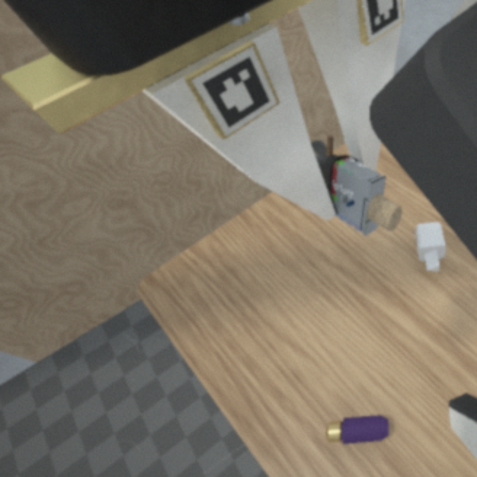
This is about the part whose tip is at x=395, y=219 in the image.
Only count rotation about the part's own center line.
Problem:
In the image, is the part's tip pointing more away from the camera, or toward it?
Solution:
Toward
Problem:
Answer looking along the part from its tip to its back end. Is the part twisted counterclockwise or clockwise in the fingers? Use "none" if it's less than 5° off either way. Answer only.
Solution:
Clockwise
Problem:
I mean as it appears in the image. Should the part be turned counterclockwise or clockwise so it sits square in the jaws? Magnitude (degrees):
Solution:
Counterclockwise, 24°
